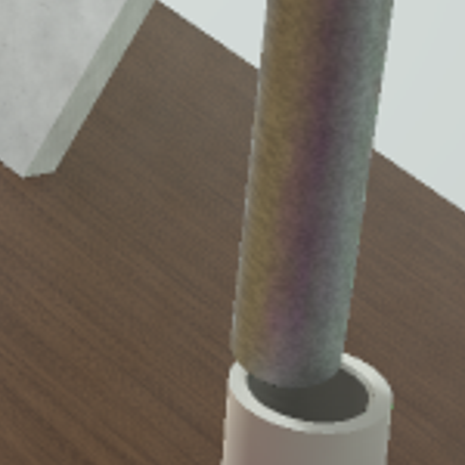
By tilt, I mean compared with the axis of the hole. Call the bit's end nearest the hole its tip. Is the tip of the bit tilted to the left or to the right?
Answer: The tip is tilted to the left.
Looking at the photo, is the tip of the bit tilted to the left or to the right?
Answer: To the left.
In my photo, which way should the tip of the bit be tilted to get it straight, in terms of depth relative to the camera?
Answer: Toward the camera
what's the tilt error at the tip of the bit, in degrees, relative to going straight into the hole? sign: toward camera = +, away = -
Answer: -10°
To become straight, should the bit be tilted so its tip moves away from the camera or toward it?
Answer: It should be tilted so its tip moves toward the camera.
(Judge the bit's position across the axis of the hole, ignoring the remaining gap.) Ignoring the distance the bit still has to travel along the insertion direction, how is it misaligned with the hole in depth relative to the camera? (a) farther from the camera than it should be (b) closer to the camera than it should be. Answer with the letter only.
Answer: a
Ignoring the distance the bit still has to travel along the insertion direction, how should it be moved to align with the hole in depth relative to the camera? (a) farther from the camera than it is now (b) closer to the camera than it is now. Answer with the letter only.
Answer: b
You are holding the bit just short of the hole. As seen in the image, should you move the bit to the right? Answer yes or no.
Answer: Yes
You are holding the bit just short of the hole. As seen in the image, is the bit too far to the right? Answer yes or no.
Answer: No
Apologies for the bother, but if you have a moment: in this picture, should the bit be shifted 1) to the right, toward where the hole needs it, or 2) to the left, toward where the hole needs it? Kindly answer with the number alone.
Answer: 1
